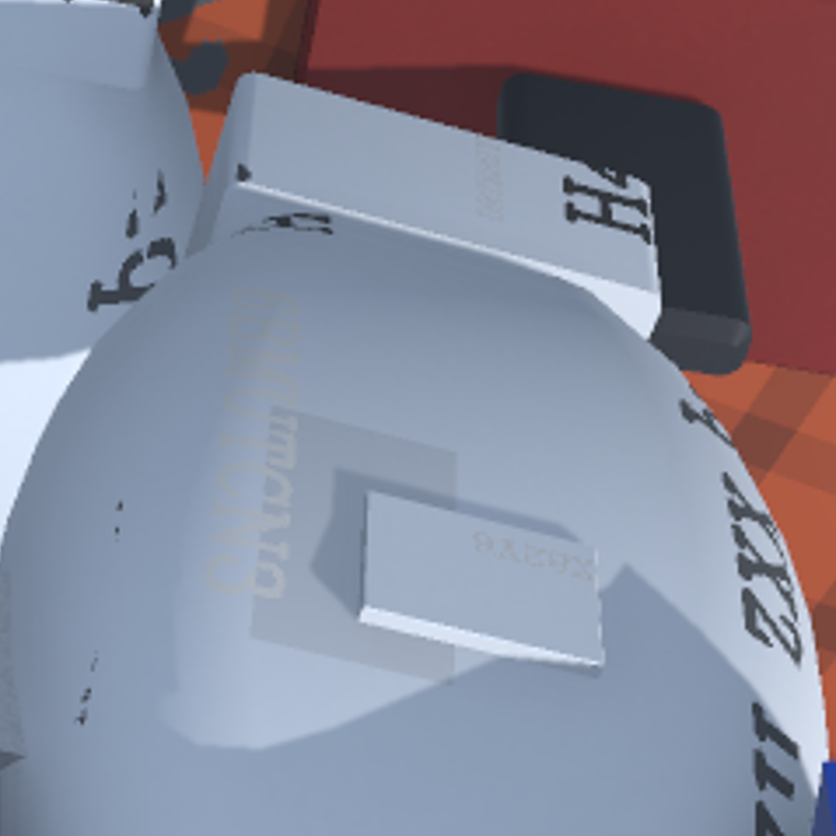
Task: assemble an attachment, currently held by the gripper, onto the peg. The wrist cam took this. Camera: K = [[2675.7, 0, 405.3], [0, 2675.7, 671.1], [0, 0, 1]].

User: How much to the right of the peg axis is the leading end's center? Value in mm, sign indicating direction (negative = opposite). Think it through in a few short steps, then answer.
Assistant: Leading end at (414, 223), peg at (628, 342)
Gap along the axis ≈ 0.5 mm
Pushed straight on, it lands at (414, 218)
Its miss has a component of 208.7 px to the left
Scale that way ≈ 14.63 px/mm
Offset = 208.7 / 14.63 = 14.3 mm
So: -14.3
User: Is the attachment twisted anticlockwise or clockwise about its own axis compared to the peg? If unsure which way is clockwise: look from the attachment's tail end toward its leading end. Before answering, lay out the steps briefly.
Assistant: Across its leading end, its midline runs from (210, 167) to (612, 276)
Matched to the peg, that would run from (205, 187) to (619, 258)
So it's rolled about 6° clockwise
So: Clockwise
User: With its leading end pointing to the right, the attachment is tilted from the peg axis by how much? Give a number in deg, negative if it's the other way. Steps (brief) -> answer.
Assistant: Leading end at (414, 223)
50 mm back along its center line: (409, 734)
If it were straight, that would be at (407, 758)
The difference has a component of 3.8 px to the right
At about 18.74 px/mm, that's 3.8 / 18.74 = 0.2 mm
Its tail end leans asin(0.2 / 50) = 0° that way
So: 0
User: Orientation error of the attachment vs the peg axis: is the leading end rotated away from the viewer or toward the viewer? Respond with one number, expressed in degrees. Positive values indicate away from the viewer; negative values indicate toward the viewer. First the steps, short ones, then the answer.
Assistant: Leading end at (414, 223)
50 mm back along its center line: (409, 734)
If it were straight, that would be at (407, 758)
The difference has a component of 23.6 px toward the viewer
At about 13.19 px/mm, that's 23.6 / 13.19 = 1.8 mm
Its tail end leans asin(1.8 / 50) = 2° that way, so its leading end points away from the viewer
So: +2
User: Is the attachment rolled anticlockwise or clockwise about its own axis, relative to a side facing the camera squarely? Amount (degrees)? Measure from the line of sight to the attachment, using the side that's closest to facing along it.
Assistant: Clockwise, 17°
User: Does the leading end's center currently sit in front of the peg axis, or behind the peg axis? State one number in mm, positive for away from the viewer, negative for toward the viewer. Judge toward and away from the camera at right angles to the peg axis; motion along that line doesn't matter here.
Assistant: -11.1
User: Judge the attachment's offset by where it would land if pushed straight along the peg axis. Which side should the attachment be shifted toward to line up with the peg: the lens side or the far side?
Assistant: the far side
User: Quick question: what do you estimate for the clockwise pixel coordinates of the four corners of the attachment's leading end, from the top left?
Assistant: (241, 65), (653, 181), (573, 367), (181, 264)
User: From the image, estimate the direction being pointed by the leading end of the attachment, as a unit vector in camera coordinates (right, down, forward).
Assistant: [0.01, -0.67, 0.74]
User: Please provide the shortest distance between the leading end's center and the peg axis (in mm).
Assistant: 18.1 mm
